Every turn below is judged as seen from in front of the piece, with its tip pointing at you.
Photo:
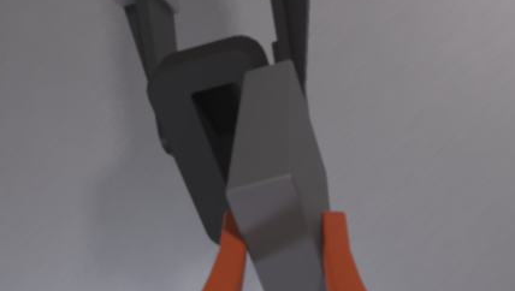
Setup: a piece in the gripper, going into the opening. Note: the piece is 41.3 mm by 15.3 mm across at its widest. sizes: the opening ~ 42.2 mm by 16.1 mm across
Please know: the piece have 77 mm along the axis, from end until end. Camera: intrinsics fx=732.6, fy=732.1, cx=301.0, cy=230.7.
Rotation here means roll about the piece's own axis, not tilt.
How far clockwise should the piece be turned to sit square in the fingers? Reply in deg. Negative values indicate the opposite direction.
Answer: -17.3
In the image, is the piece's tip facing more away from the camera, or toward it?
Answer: Away
